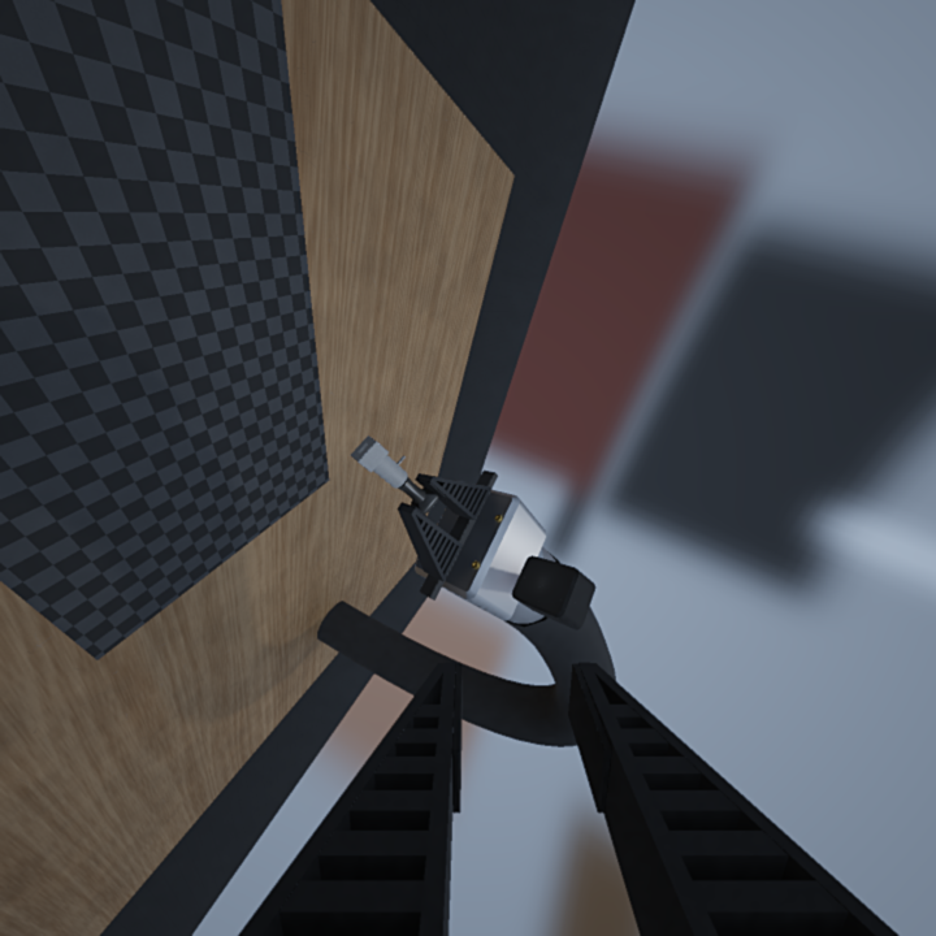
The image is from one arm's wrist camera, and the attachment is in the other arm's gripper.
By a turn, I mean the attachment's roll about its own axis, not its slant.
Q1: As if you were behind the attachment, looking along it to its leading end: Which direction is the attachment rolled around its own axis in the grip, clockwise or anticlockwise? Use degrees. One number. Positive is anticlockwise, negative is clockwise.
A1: 14
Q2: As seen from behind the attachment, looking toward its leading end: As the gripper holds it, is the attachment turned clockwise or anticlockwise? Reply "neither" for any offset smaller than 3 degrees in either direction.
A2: Anticlockwise
